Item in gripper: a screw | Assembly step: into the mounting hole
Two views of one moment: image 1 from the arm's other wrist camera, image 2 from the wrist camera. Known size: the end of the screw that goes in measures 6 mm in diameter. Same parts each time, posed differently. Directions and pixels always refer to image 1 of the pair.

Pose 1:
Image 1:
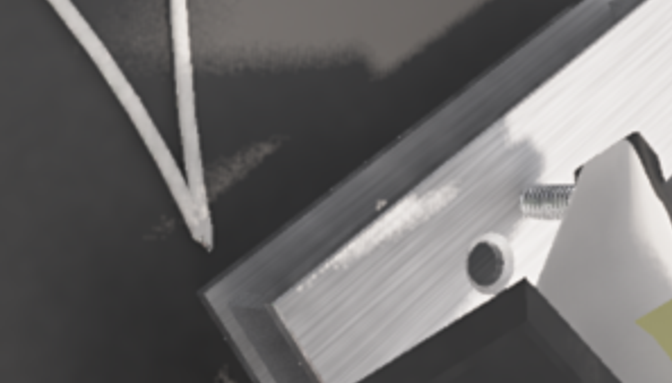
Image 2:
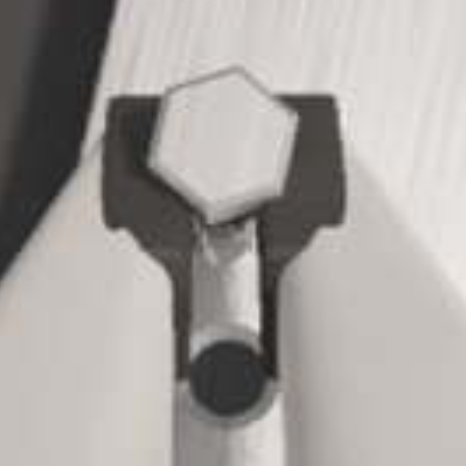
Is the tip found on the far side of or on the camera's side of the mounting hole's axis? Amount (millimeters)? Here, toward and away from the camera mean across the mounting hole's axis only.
far side, 7.9 mm
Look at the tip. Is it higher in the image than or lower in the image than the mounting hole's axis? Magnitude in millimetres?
higher, 9.7 mm
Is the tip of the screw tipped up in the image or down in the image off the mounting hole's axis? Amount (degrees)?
0°
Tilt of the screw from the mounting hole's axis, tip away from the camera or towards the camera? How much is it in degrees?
0°
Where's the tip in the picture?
[532, 202]
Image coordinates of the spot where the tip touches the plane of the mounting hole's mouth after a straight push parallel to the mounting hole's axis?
[532, 202]

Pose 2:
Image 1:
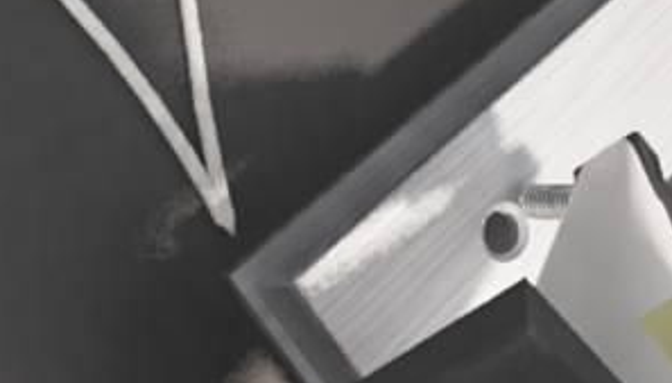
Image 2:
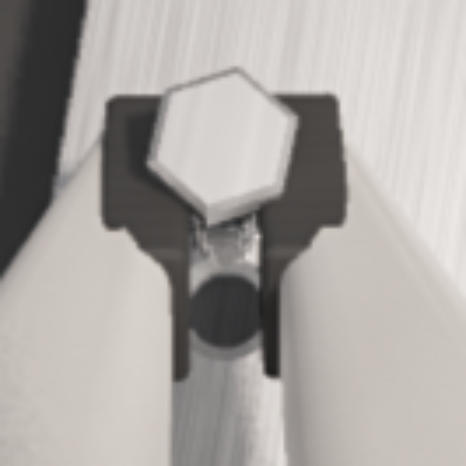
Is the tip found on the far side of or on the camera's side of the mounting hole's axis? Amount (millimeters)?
far side, 4.4 mm
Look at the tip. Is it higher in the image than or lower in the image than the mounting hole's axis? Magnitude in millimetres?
higher, 4.7 mm
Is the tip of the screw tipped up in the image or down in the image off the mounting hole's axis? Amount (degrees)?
up, 1°
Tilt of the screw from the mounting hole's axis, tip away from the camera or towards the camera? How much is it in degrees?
towards, 2°
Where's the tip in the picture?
[533, 202]
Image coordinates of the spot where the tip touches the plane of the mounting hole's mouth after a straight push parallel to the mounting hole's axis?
[527, 202]

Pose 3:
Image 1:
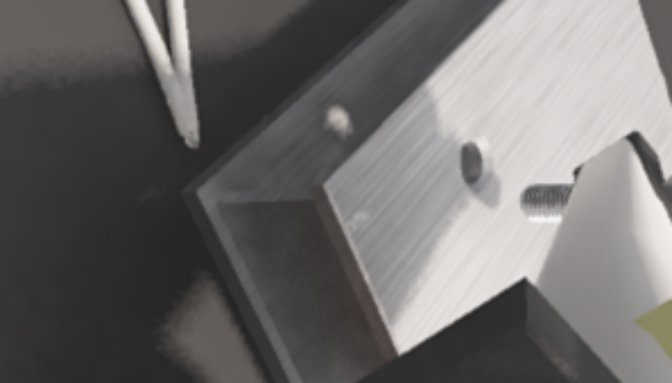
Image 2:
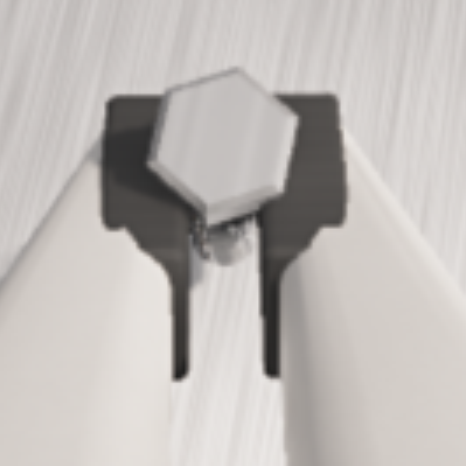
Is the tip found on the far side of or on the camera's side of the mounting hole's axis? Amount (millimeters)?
far side, 6.2 mm
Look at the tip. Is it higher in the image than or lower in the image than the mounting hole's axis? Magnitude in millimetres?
lower, 6.7 mm
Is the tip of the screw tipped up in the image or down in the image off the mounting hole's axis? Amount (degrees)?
up, 1°
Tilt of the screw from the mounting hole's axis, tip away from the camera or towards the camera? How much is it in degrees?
away, 22°
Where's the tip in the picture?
[533, 202]
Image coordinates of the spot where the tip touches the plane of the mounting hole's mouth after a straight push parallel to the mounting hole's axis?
[499, 203]
